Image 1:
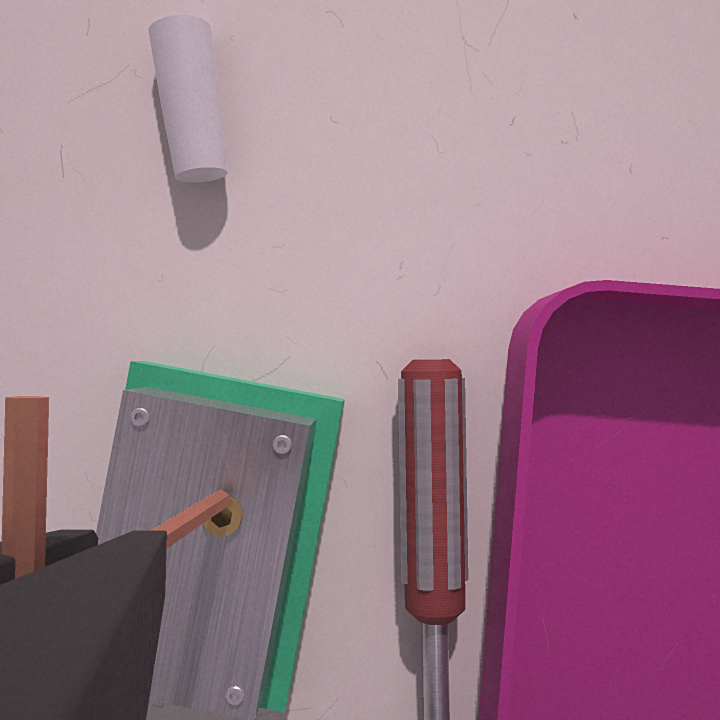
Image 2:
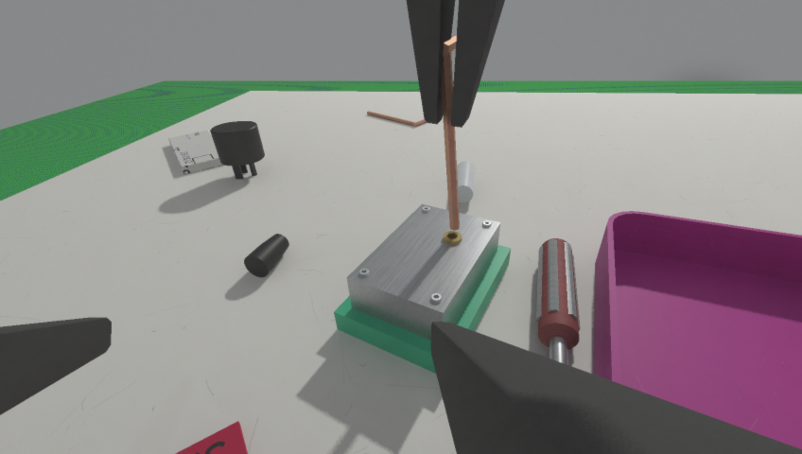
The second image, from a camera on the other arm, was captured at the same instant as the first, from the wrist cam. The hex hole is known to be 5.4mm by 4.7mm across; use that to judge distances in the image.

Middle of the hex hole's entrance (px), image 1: [221, 516]
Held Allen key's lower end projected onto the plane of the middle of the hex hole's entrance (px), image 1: [222, 497]
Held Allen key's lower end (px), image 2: [454, 228]
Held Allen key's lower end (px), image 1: [220, 499]
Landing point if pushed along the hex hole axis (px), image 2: [454, 231]
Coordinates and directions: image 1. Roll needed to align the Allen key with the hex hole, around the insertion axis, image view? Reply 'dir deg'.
cw 9
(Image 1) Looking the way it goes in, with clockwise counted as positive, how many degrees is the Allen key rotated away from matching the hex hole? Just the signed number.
-9
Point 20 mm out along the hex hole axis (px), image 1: [200, 537]
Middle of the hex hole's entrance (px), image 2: [452, 236]
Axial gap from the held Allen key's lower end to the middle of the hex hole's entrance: 1.8 mm
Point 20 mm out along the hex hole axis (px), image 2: [453, 199]
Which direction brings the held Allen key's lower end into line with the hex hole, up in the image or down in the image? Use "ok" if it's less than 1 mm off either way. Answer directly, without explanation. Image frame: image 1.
Down
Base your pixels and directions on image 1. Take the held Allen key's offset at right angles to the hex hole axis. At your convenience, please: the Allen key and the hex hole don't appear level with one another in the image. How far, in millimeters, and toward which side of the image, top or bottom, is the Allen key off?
Toward the top, 4.4 mm
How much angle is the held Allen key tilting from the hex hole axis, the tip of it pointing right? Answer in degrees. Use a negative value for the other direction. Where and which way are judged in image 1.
5
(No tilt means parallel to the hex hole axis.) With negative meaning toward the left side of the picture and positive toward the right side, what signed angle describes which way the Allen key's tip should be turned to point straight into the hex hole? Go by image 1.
-5°
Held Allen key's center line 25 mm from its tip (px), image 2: [452, 181]
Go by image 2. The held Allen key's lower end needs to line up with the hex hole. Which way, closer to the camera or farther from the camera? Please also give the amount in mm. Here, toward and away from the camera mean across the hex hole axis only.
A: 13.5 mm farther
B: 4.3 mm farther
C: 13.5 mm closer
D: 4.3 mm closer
D
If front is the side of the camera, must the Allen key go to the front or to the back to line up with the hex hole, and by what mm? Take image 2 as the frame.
To the front, 4.3 mm.
